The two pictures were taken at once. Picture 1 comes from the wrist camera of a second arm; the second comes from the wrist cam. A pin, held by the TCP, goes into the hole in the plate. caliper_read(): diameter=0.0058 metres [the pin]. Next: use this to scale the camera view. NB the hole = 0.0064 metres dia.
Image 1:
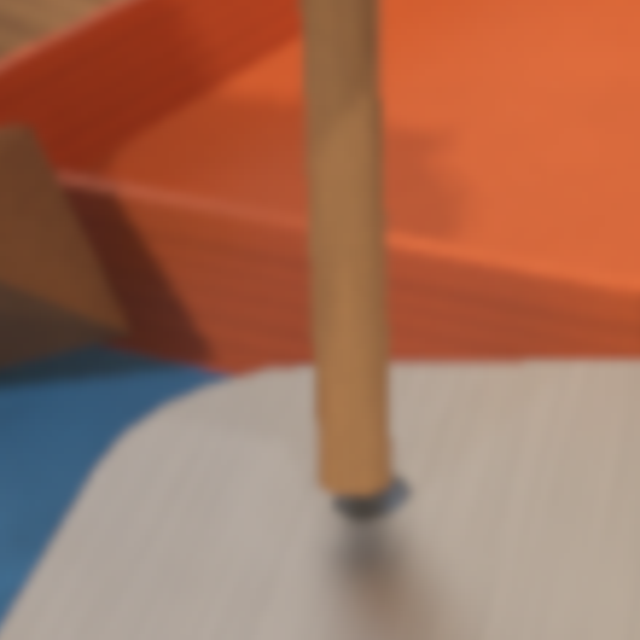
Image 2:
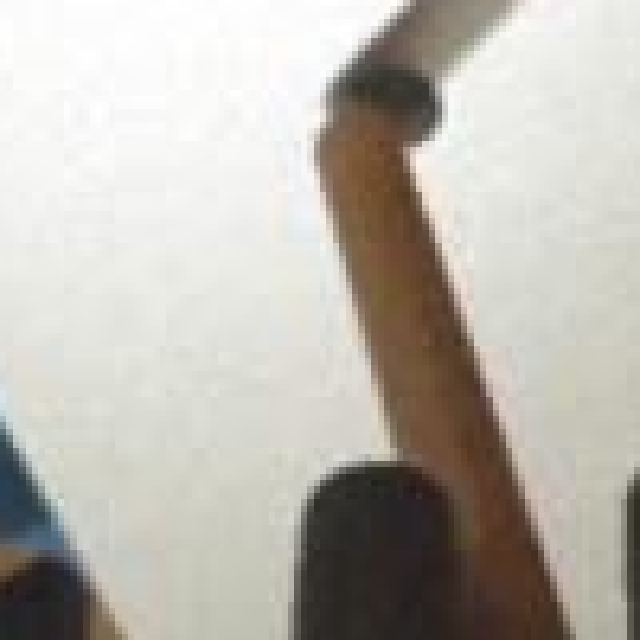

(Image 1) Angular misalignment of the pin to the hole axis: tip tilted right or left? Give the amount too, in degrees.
left, 7°
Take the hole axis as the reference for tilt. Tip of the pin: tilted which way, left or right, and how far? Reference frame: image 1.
7° to the left
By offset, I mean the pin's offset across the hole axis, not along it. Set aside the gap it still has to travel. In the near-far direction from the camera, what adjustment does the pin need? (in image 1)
Move it farther from the camera.
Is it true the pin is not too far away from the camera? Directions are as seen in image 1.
Yes
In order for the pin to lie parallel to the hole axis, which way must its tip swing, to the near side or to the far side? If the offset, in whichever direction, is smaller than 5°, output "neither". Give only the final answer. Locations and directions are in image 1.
far side
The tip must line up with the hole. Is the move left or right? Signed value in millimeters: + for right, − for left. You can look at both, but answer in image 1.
1
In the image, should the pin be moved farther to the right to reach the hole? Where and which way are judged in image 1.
Yes
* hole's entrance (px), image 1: (372, 496)
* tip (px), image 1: (355, 480)
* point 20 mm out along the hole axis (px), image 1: (337, 278)
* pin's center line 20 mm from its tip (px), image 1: (347, 235)
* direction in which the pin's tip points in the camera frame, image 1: [-0.01, 0.97, 0.24]
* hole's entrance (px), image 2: (394, 110)
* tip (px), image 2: (356, 146)
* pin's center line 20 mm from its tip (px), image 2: (415, 335)
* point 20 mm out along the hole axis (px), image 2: (387, 301)
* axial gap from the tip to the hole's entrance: 3 mm
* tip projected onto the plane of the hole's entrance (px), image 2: (358, 118)
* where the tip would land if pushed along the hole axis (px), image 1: (360, 514)
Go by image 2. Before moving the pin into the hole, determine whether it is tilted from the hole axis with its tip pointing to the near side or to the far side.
far side
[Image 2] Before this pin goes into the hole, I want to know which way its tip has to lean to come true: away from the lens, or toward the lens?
Toward the lens
